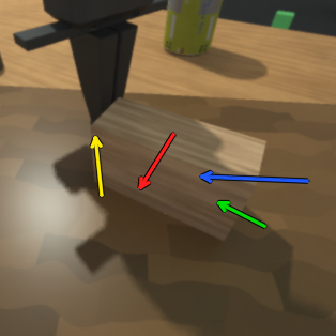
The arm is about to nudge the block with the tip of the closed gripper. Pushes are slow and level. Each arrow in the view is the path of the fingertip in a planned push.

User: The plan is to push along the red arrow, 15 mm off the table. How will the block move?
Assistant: It slides, and turns counterclockwise by about 40° (seen from above).
